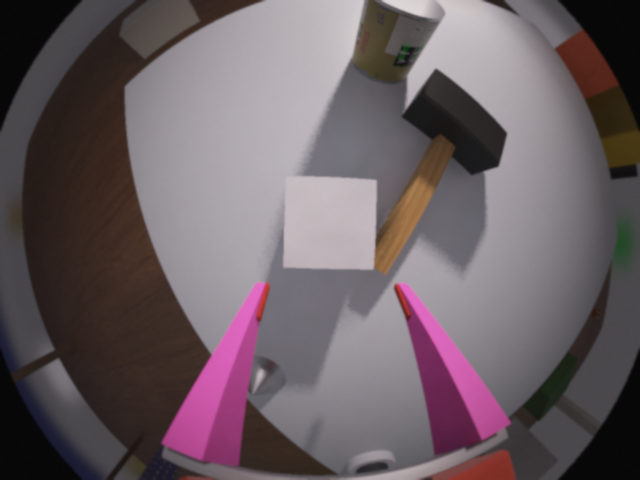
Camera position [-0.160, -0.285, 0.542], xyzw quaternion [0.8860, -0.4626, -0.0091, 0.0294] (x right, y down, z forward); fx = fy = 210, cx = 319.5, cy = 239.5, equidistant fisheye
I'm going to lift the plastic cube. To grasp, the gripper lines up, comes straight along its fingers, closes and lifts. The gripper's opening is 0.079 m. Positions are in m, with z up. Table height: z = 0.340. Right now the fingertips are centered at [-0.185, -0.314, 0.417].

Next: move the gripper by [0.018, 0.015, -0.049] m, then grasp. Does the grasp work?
Yes.
